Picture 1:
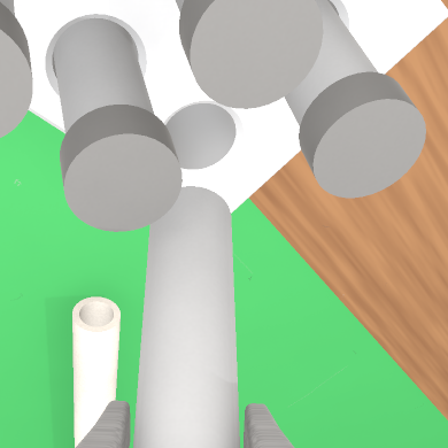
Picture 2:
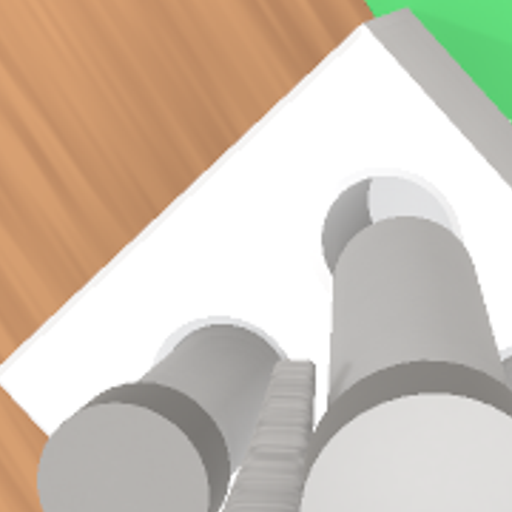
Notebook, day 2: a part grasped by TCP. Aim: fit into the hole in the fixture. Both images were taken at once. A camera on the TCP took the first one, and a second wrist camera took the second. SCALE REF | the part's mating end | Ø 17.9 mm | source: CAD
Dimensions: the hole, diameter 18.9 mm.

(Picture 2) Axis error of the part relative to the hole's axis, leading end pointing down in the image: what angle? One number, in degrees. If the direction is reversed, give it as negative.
-2
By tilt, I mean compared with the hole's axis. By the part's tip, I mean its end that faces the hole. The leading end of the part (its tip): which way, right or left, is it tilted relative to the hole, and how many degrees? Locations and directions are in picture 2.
Left, 12°
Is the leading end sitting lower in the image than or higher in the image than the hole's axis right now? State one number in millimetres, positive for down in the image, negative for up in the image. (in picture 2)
-0.4
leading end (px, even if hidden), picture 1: (190, 216)
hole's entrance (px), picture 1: (200, 141)
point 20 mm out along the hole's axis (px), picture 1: (218, 192)
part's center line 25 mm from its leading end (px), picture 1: (189, 296)
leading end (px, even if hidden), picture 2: (405, 284)
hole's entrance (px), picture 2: (385, 244)
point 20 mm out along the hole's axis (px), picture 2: (355, 275)
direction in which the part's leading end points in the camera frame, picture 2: [-0.07, -0.24, 0.97]
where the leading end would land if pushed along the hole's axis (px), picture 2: (439, 243)
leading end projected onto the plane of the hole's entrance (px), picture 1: (169, 148)
